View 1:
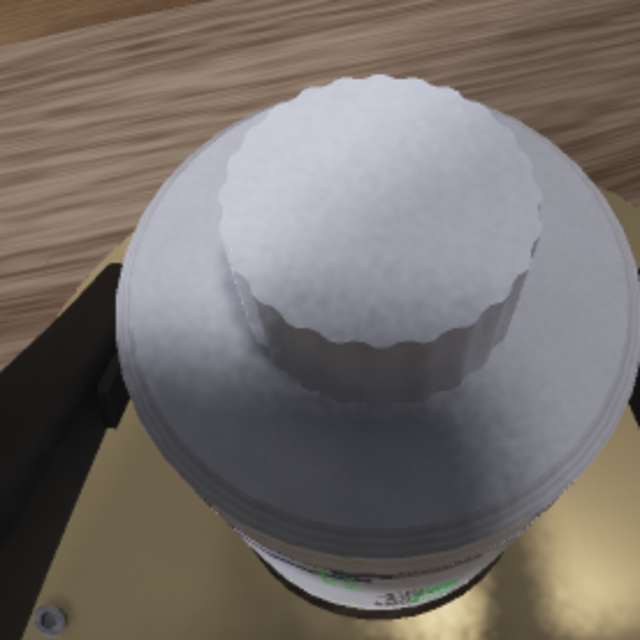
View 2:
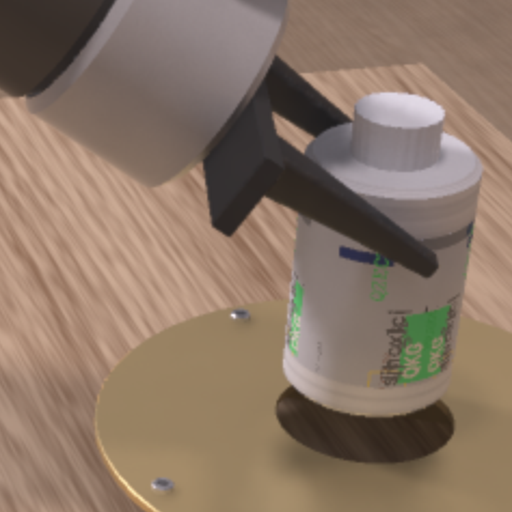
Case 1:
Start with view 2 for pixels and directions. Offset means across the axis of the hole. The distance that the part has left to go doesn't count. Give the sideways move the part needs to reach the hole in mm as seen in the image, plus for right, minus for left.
+1.2 mm
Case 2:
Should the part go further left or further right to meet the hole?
right
